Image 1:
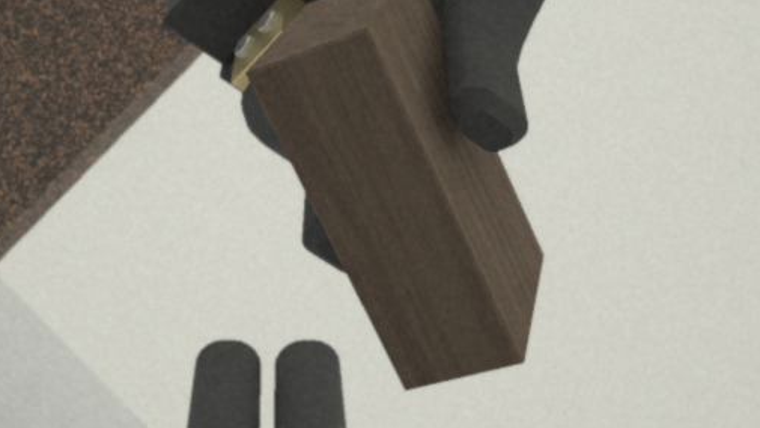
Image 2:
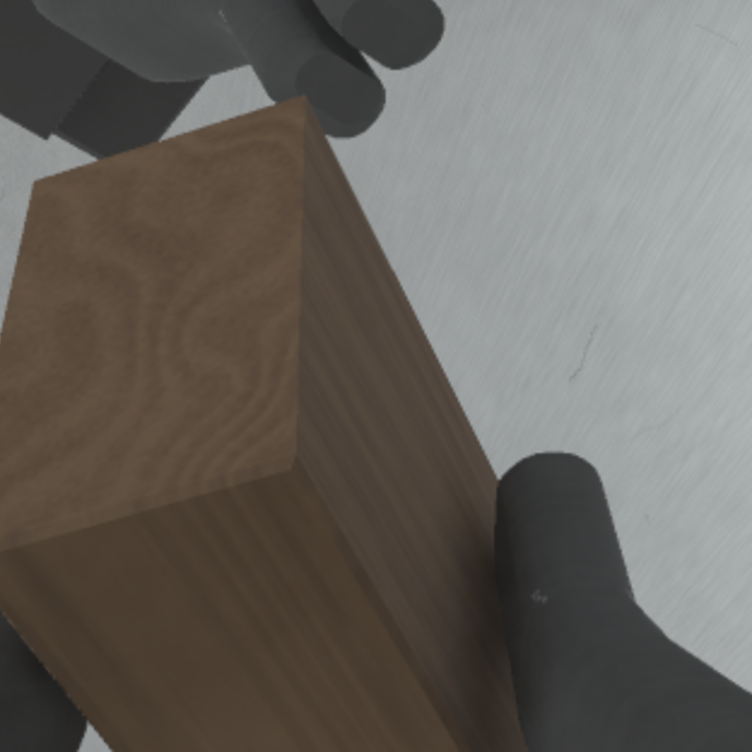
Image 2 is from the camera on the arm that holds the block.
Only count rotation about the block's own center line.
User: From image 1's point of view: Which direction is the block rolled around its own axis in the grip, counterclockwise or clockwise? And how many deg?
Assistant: Clockwise, 22.6°
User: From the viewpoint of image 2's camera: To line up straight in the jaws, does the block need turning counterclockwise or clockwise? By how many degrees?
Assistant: Clockwise, 22.6°
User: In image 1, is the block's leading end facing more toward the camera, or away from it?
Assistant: Toward
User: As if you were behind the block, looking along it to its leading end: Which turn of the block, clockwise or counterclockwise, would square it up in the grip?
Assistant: Clockwise
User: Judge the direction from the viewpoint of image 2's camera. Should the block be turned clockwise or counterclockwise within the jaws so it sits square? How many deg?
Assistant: Clockwise, 22.6°
